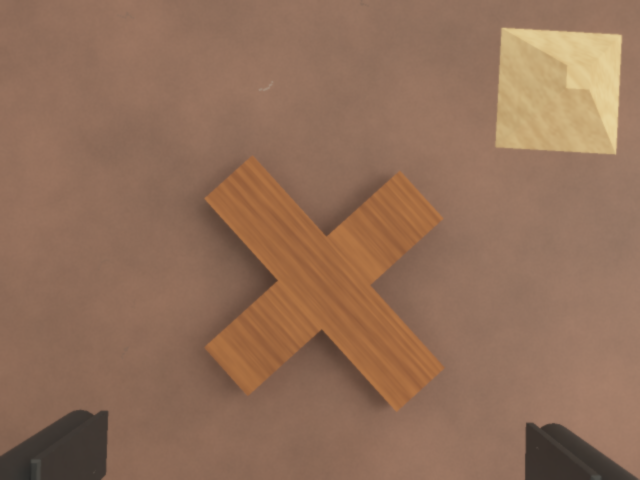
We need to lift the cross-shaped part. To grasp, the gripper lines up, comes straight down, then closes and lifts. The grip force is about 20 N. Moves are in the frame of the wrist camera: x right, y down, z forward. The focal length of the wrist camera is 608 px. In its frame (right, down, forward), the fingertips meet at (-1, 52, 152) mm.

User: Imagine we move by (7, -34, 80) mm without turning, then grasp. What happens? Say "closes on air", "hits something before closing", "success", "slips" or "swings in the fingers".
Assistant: success
